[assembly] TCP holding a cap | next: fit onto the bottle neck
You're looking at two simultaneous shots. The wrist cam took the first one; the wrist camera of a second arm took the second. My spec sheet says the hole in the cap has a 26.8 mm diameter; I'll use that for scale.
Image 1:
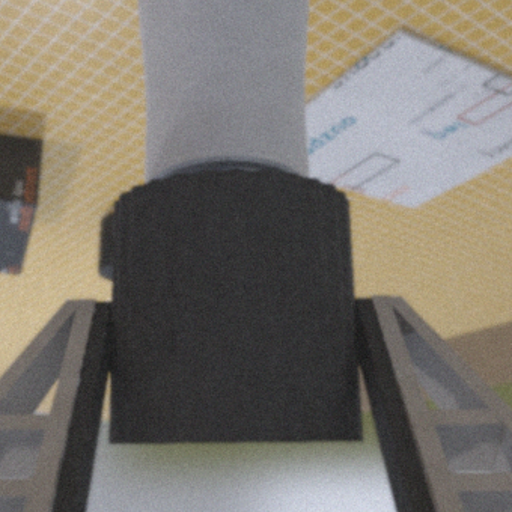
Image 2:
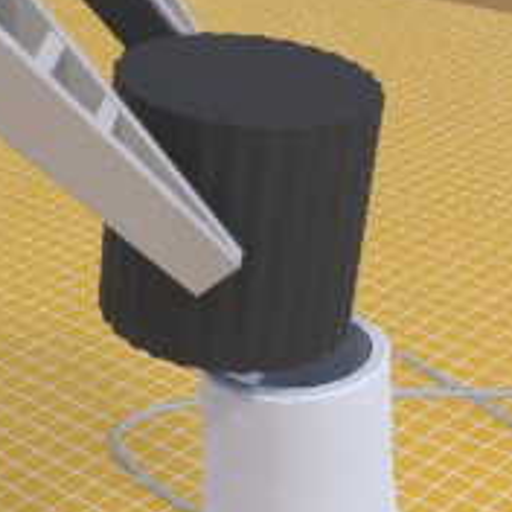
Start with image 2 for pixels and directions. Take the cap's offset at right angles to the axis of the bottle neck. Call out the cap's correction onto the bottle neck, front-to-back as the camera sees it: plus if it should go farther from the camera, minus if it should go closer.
-1 mm
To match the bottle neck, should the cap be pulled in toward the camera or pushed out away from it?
Pulled in
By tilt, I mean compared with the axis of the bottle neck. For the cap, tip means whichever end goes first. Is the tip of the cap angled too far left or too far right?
Too far left
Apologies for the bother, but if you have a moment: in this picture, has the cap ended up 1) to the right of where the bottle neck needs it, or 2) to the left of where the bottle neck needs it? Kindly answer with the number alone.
2
